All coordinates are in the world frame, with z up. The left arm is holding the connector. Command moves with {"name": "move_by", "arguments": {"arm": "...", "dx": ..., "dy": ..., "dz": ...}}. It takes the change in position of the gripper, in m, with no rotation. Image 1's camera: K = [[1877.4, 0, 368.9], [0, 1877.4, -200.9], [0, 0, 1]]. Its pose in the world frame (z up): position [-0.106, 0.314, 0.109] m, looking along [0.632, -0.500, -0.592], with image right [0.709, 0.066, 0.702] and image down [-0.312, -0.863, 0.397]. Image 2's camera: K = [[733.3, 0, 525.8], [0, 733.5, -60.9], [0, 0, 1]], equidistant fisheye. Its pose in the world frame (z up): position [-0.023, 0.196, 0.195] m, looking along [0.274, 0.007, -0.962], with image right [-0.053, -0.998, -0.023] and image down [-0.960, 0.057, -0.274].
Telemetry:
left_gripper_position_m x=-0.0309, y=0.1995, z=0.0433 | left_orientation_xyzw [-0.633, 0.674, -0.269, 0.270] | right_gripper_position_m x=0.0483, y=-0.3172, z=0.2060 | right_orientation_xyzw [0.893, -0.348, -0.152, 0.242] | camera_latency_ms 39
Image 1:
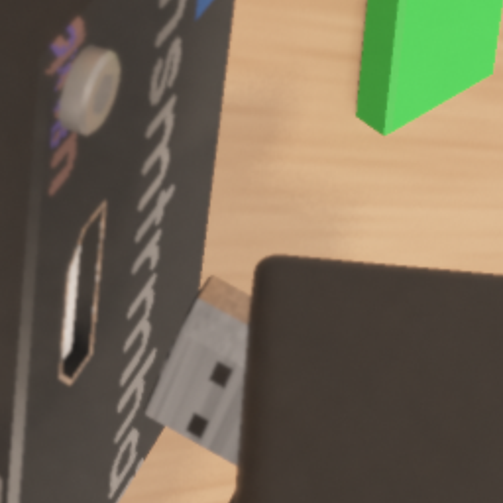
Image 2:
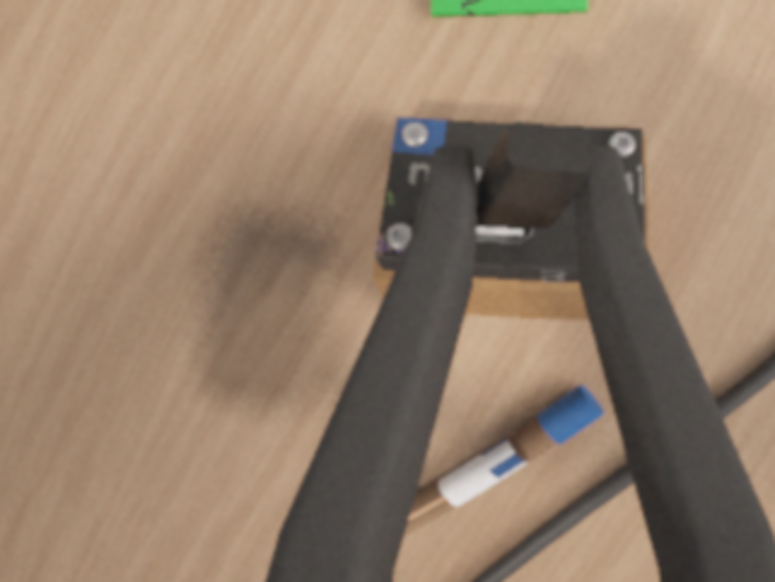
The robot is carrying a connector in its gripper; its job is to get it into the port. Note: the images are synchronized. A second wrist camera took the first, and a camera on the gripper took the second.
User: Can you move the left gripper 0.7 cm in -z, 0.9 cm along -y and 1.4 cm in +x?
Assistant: {"name": "move_by", "arguments": {"arm": "left", "dx": 0.0140, "dy": -0.0090, "dz": -0.0070}}

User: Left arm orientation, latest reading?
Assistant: [-0.633, 0.674, -0.269, 0.270]
